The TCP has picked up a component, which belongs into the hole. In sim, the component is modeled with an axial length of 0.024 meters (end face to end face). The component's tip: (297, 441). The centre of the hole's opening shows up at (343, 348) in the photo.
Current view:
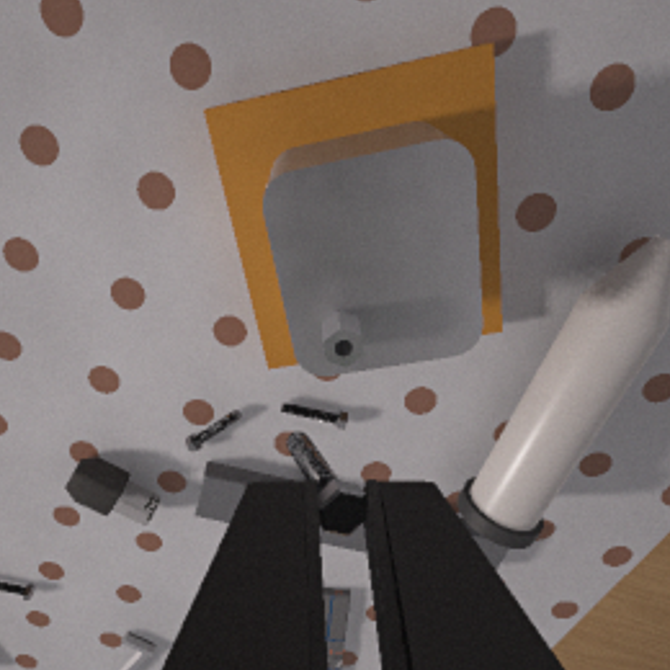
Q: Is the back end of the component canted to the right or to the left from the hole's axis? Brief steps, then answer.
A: Tip at (297, 441)
20 mm back along its center line: (335, 499)
If it were straight, that would be at (295, 531)
The difference has a component of 42.2 px to the right
At about 7.5 px/mm, that's 42.2 / 7.5 = 5.6 mm
Its back end leans asin(5.6 / 20) = 16° that way, so its tip points to the left
Final answer: right
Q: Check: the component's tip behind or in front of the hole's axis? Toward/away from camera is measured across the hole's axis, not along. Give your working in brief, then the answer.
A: Tip at (297, 441), hole at (343, 348)
Gap along the axis ≈ 44.2 mm
Pushed straight in, it lands at (300, 327)
Its miss has a component of 22.9 px toward the viewer
Scale that way ≈ 3.81 px/mm
Offset = 22.9 / 3.81 = 6.0 mm
Final answer: in front
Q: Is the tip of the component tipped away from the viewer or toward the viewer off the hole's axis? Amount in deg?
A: away, 13°
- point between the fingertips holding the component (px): (339, 490)
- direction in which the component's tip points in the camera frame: [-0.21, -0.24, 0.95]
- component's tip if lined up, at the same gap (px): (357, 468)
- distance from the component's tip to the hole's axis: 11.5 mm
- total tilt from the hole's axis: 21°
